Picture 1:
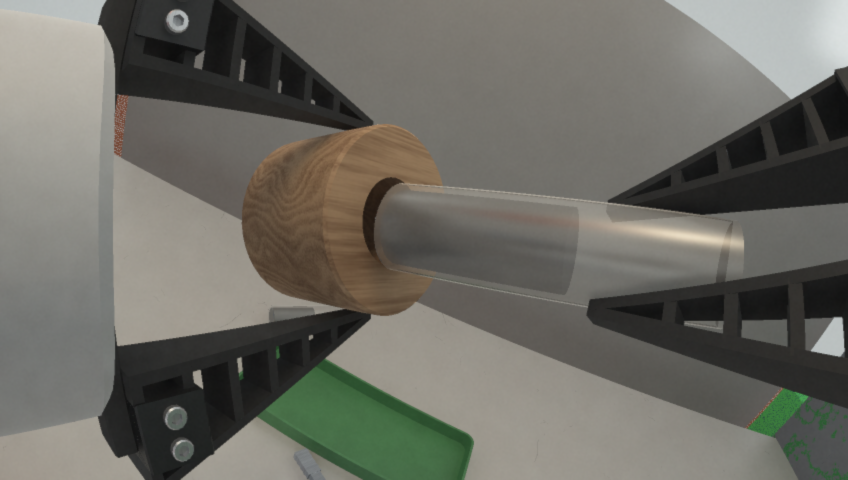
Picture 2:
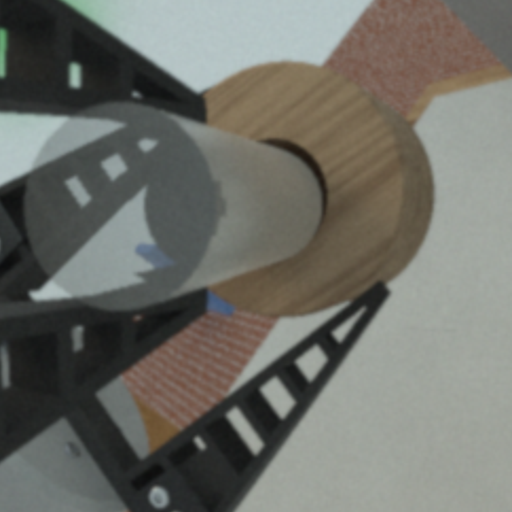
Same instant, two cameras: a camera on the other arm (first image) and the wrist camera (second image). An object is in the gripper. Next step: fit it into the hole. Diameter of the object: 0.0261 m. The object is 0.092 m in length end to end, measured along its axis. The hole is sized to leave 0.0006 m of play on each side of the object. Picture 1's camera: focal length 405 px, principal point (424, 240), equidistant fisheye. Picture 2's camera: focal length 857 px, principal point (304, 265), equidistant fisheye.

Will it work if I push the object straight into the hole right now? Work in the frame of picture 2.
Not yet. Tilt the object's rear end 8.1° away from the viewer, pivoting on its tip. Shift the object 2 mm toward the top of the picture. Then slide it straight in.
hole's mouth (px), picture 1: (392, 221)
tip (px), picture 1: (397, 226)
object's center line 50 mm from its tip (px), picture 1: (565, 250)
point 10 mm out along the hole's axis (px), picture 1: (419, 222)
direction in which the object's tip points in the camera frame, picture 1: [-0.87, -0.13, 0.48]
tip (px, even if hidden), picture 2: (266, 205)
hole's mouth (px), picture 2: (271, 196)
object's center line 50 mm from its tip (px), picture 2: (207, 205)
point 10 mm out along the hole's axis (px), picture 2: (256, 195)
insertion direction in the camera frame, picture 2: [0.30, -0.05, 0.95]
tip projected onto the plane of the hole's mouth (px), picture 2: (270, 205)
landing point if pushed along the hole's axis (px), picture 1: (389, 226)
